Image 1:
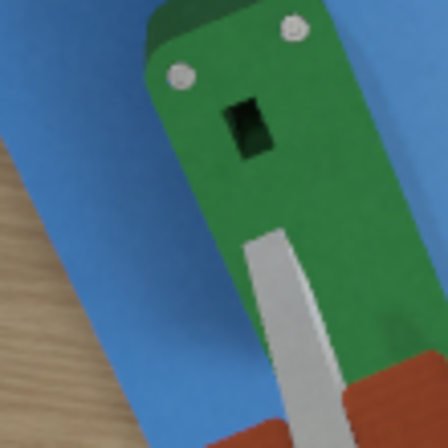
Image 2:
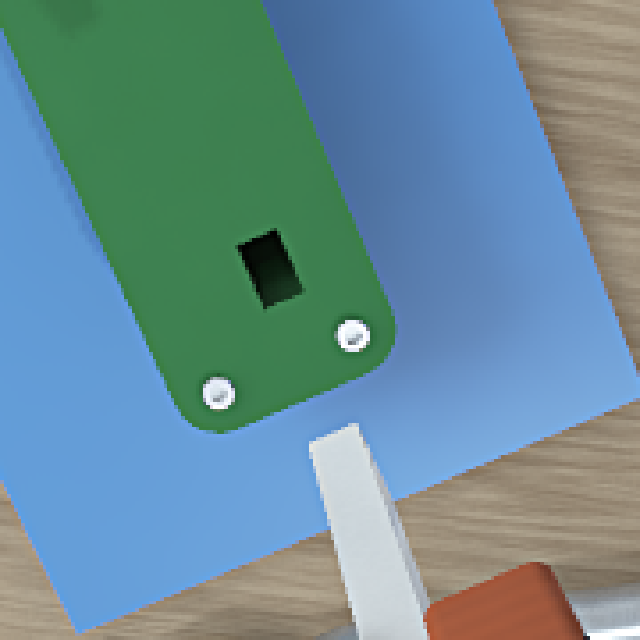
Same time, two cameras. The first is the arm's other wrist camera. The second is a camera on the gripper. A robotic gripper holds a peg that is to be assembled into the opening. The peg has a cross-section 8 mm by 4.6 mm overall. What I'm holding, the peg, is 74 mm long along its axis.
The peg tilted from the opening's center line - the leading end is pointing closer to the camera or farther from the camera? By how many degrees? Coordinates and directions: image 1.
Farther, 0.4°
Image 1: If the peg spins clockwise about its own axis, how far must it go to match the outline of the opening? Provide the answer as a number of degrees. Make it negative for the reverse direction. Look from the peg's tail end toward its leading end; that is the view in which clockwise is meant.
1.6
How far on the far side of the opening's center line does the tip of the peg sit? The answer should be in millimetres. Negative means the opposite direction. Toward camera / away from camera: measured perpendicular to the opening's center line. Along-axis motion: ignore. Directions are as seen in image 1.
-3
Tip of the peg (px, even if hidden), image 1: (276, 265)
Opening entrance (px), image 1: (248, 129)
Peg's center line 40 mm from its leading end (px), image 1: (324, 422)
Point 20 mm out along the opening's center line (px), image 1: (256, 168)
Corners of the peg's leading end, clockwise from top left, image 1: (249, 245), (278, 232), (304, 285), (274, 298)
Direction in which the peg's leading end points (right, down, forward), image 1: [0.02, -0.29, 0.96]
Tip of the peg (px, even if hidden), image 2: (349, 469)
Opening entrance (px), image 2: (270, 269)
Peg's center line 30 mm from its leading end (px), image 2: (392, 606)
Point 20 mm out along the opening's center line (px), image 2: (288, 311)
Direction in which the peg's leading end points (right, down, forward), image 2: [0.02, -0.29, 0.96]
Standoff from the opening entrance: 66 mm
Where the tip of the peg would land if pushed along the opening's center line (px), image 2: (276, 291)
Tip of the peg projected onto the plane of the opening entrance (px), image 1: (244, 111)
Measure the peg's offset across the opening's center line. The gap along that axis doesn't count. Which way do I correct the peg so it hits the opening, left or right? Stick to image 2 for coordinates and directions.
left
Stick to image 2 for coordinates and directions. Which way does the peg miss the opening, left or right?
right
